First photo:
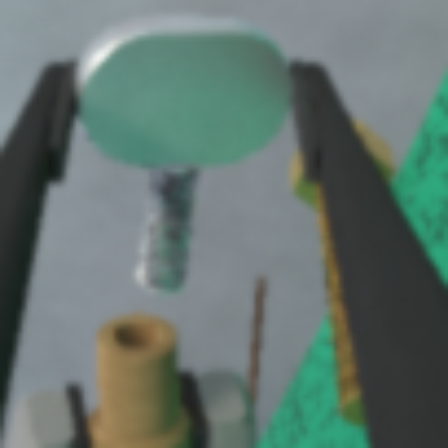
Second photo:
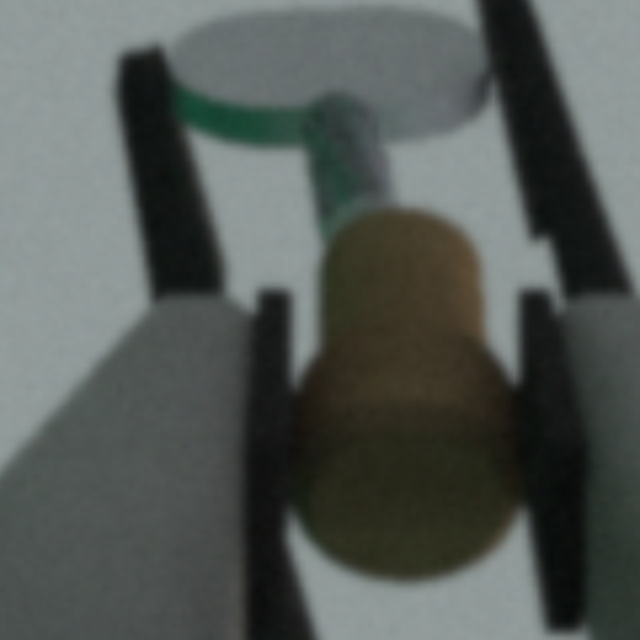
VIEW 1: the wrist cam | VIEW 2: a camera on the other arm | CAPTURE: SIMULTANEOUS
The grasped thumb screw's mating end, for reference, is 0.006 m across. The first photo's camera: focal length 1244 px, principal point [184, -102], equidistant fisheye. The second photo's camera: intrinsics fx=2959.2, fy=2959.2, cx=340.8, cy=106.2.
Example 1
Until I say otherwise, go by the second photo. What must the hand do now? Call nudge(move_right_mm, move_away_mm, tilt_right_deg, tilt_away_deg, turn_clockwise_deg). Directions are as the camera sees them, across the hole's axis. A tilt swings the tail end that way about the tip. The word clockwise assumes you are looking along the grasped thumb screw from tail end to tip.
nudge(2.5, -4.4, 5, -5, 0)
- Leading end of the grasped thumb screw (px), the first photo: [161, 281]
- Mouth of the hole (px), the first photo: [137, 334]
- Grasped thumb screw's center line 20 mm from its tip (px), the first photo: [178, 140]
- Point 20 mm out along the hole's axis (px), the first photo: [134, 198]
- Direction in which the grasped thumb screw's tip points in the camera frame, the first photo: [-0.11, 0.94, 0.31]
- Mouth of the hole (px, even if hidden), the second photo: [400, 272]
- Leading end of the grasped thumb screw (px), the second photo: [363, 238]
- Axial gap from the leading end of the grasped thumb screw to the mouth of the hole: 10.6 mm
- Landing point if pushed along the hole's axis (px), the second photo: [364, 327]
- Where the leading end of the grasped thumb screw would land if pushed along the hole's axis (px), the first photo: [162, 351]
